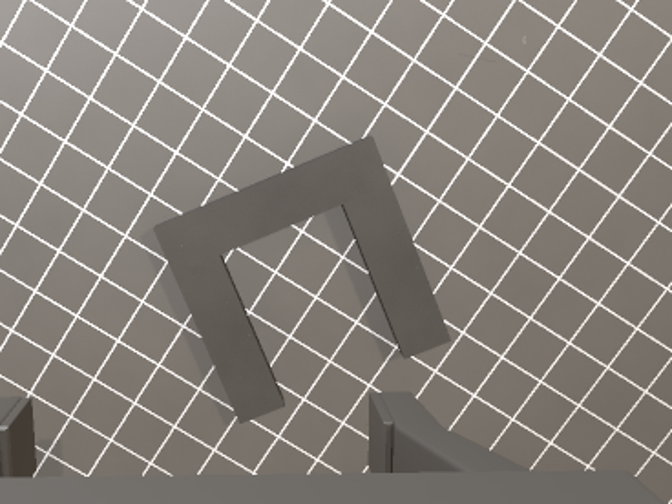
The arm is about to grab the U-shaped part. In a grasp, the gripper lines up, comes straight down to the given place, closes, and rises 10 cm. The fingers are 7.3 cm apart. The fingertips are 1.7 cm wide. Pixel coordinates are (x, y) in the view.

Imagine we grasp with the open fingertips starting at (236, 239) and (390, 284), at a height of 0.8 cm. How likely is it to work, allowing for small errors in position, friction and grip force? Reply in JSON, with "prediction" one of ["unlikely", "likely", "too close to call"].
{"prediction": "unlikely"}
